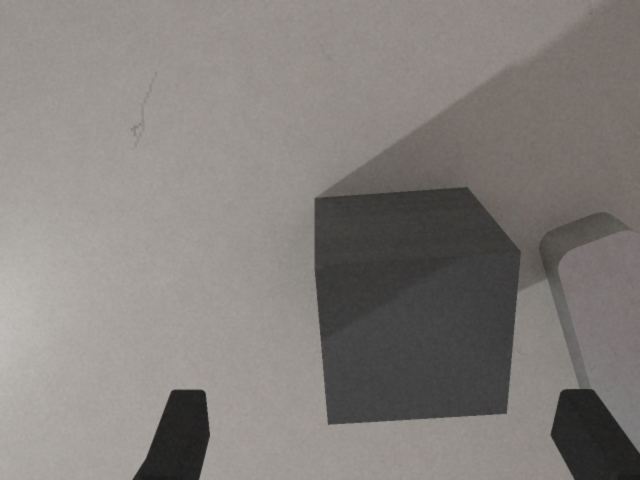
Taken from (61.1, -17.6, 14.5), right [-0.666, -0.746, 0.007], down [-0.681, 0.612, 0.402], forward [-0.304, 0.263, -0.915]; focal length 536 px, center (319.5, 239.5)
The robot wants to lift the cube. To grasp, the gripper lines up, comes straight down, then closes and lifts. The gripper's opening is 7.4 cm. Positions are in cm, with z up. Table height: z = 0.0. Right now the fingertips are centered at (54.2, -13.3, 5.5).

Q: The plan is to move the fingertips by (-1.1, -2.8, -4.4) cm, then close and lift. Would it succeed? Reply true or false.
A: false

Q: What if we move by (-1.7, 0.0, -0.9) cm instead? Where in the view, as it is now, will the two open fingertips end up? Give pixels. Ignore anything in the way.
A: (268, 428) and (576, 427)

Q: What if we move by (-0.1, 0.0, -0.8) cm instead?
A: (218, 392) and (543, 391)
